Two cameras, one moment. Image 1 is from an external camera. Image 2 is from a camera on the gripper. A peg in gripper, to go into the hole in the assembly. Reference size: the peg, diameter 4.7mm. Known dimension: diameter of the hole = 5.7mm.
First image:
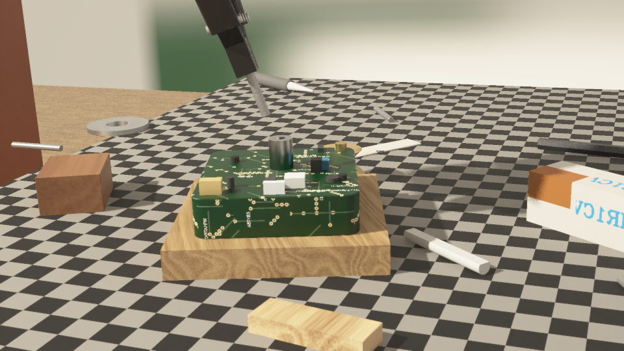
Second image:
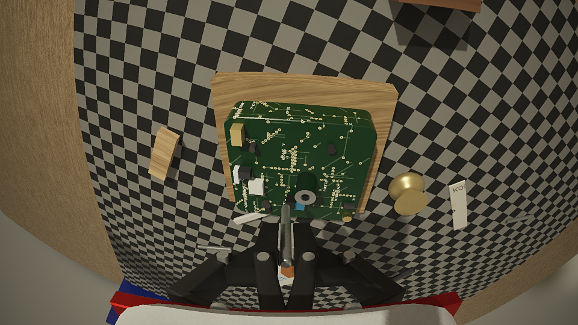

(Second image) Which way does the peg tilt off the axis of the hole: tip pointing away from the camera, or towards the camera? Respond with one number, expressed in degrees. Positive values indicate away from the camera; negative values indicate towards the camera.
19
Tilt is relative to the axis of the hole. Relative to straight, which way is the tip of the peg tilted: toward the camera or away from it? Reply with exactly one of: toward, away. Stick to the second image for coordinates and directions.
away
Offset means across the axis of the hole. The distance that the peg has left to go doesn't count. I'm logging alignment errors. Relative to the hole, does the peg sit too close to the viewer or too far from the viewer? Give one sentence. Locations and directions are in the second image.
It sits too close to the viewer.
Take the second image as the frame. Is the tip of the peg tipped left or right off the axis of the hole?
Left
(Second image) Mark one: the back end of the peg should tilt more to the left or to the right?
left
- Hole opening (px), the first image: x=280, y=138
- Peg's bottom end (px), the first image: x=266, y=116
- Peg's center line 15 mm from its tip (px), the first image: x=255, y=88
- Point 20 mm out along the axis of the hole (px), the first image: x=278, y=100
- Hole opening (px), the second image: x=305, y=197
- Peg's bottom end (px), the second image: x=285, y=207
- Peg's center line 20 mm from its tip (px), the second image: x=285, y=229
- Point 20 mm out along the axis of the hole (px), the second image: x=303, y=224
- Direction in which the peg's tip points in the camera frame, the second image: [0.00, -0.36, 0.93]
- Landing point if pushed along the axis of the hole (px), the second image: x=288, y=189
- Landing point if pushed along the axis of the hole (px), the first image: x=267, y=143
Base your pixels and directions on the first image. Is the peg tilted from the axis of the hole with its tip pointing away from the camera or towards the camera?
Towards
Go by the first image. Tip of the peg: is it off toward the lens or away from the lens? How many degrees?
Toward the lens, 7°
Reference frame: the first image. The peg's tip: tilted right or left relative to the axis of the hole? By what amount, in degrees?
18° right
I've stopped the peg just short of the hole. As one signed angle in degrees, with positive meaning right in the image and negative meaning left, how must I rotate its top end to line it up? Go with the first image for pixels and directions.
18°
